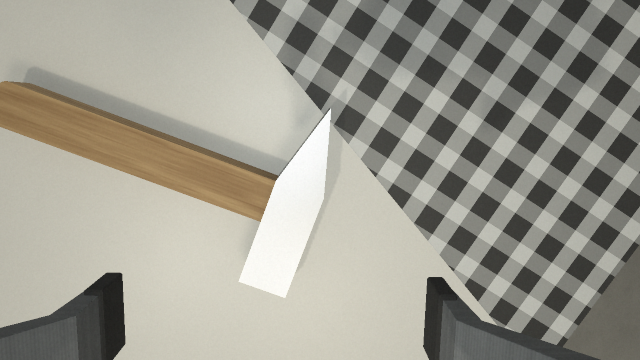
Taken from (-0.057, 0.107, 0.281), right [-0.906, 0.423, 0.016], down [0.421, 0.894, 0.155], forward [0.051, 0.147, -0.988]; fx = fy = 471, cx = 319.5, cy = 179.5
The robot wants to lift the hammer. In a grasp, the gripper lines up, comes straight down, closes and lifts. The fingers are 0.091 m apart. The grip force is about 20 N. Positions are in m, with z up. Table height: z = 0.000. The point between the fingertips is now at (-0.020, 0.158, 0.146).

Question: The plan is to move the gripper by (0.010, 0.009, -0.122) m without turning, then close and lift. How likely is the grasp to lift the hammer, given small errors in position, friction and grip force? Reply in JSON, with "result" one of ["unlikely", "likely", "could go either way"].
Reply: {"result": "likely"}

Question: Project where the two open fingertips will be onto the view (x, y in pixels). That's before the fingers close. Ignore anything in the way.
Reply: (201, 237) and (363, 239)

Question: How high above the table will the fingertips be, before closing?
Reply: 0.024 m
